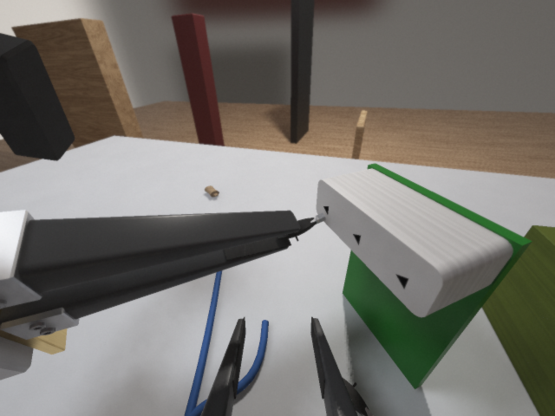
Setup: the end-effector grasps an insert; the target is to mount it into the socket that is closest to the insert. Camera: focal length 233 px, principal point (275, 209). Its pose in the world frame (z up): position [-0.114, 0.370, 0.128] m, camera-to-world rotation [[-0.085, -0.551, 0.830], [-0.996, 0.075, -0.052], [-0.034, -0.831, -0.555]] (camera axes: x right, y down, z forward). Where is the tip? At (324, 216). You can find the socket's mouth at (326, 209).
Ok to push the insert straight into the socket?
No. Swing the insert's tail end 9° toward the top of the picture and 20° nearer to the camera, pivoting on its tip. Twist it 22° anticlockwise, as seen from its tail end. Move the insert 3.5 mm toward the top of the picture and 2.9 mm nearer to the camera. Then guide it straight in.
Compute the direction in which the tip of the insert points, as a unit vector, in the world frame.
[0.11, -0.94, 0.33]
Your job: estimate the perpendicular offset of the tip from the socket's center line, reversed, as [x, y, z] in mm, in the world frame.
[0.0, 0.0, 4.5]
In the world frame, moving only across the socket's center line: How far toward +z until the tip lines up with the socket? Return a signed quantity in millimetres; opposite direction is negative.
4.5
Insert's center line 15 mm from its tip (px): (299, 227)
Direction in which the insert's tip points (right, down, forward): [0.91, -0.41, -0.05]
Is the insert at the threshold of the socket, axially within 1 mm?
Yes
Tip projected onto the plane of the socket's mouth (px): (325, 216)
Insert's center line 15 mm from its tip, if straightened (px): (300, 223)
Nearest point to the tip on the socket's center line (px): (325, 209)
